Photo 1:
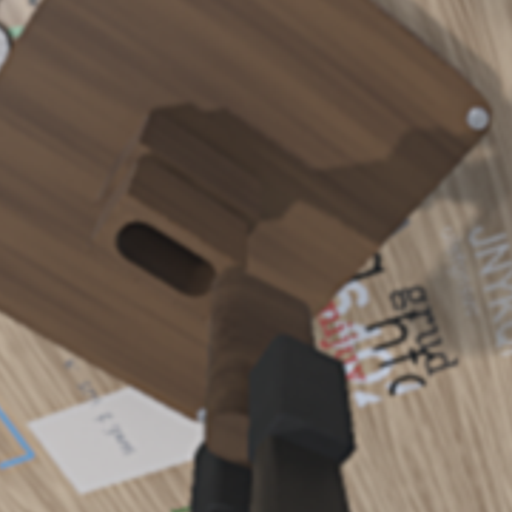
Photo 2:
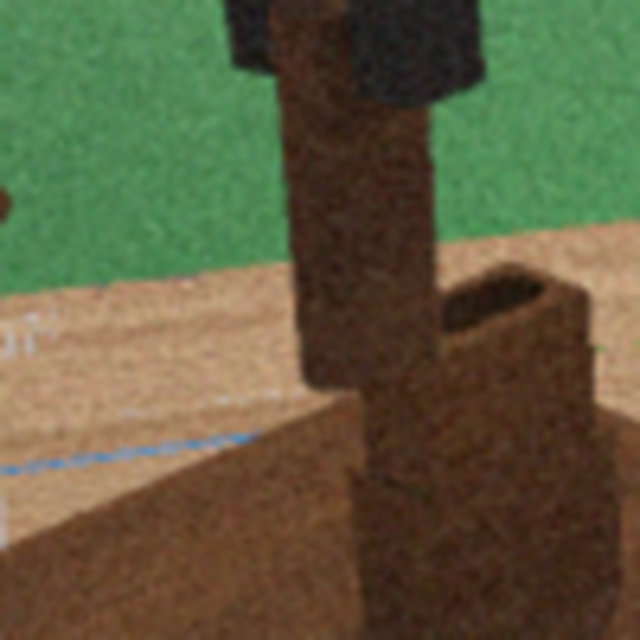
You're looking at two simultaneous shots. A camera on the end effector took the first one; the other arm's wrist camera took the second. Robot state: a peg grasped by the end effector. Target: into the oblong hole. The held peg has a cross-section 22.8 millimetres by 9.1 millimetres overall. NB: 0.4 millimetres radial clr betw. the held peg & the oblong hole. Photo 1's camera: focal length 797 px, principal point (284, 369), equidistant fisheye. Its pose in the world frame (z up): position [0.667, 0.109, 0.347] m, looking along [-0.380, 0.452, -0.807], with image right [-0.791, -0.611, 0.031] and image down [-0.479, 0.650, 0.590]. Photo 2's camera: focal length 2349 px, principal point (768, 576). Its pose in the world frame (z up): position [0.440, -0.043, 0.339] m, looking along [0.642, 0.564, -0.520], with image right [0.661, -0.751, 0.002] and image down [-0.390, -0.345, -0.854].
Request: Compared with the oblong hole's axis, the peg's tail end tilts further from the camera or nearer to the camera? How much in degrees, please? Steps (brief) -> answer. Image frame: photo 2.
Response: If it were straight, the peg would be seen about 64° from end-on
It's seen about 63° from end-on
Its tail end leans 64 - 63 = 1° nearer to the camera, so its tip points further from the camera
So: Nearer, 1°
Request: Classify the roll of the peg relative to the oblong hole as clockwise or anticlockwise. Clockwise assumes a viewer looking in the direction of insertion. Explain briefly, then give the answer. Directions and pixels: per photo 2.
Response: Across its tip, its midline runs from (345, 348) to (398, 367)
Matched to the oblong hole, that would run from (349, 346) to (395, 369)
So it's rolled about 7° anticlockwise
So: Anticlockwise
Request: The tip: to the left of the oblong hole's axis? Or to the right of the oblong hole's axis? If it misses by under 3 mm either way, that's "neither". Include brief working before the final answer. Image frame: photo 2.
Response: Tip at (372, 358), oblong hole at (473, 305)
Gap along the axis ≈ 1.3 mm
Pushed straight in, it lands at (372, 366)
Its miss has a component of 105.4 px to the left
Scale that way ≈ 7.54 px/mm
Offset = 105.4 / 7.54 = 14.0 mm
So: Left
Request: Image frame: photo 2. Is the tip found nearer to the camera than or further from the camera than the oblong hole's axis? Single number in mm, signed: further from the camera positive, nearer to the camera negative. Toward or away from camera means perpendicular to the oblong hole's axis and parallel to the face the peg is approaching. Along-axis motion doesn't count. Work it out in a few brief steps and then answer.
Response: Photo 2: tip at (372, 358), oblong hole at (473, 305)
Photo 1: tip at (262, 301), oblong hole at (166, 259)
Let g be the gap along the axis, d the offset away from photo 2's camera, and s the offset to the right in photo 2
s ≈ -14.0 mm
In photo 2 it looks -6.0 mm out along the axis: 0.91 g + 0.42 d + 0.01 s = -6.0
In photo 1 it looks 21.5 mm across the axis (right is positive): -0.89 d - 0.46 s = 21.5
Solving: g = 1.4 mm, d = -16.9 mm
So: -16.9
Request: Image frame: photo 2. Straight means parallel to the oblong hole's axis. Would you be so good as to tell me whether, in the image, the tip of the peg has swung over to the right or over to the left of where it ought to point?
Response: It has swung 2° over to the left.
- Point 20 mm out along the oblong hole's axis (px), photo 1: (156, 311)
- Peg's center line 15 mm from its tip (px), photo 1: (264, 339)
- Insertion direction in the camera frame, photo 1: [-0.03, -0.59, 0.81]
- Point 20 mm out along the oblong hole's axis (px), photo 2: (464, 168)
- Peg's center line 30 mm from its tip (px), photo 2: (358, 140)
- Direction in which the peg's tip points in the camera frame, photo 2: [-0.03, 0.84, 0.54]
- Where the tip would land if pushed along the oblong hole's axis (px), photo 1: (262, 298)
